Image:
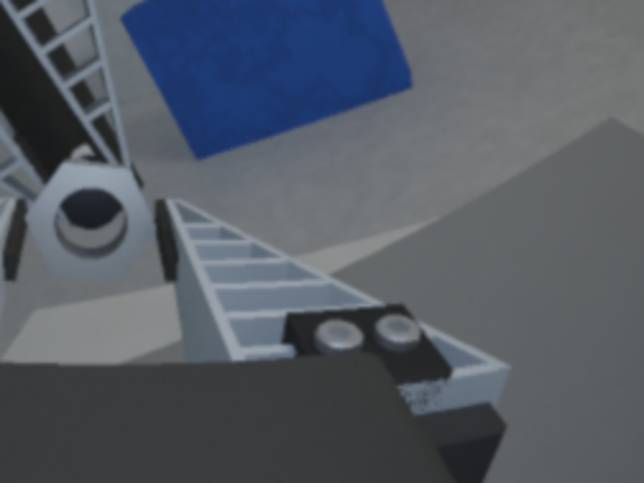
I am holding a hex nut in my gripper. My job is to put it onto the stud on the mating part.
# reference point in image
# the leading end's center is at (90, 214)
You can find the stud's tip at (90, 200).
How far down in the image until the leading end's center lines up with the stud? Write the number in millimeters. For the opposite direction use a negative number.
-2
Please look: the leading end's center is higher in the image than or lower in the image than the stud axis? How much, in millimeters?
Lower, 2 mm
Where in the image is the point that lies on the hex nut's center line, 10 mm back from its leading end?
(90, 221)
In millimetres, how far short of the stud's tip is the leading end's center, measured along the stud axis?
Can't tell exactly when looking along the axis: roughly 0 to 14 mm. A look from the side would help.
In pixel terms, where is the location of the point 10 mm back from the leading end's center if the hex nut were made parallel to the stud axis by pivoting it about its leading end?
(90, 221)
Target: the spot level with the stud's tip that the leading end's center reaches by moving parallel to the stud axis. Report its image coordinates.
(90, 209)
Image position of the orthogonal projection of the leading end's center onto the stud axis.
(90, 205)
